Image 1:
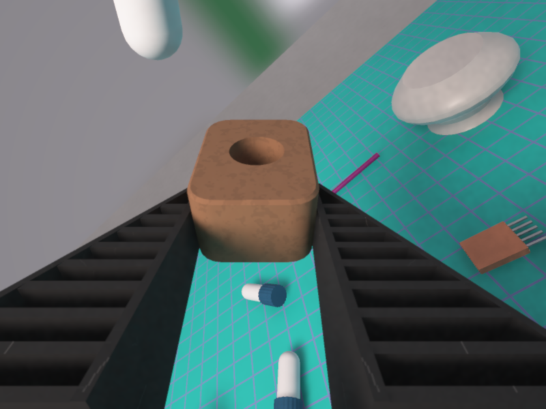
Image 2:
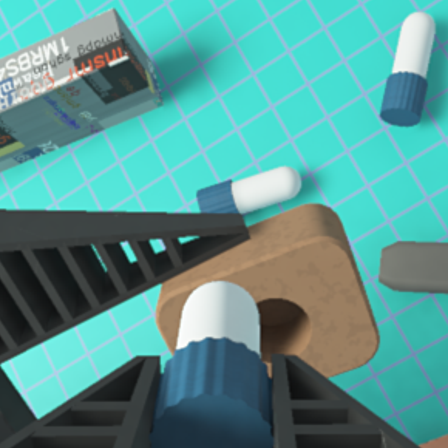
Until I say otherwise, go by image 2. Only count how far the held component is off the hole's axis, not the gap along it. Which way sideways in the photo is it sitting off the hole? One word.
left
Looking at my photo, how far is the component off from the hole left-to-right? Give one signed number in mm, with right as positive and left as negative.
-10.1 mm
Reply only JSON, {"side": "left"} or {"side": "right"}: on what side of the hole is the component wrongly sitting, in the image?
{"side": "left"}
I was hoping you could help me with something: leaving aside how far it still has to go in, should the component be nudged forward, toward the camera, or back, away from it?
back
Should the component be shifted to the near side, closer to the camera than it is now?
No
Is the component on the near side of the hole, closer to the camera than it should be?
Yes
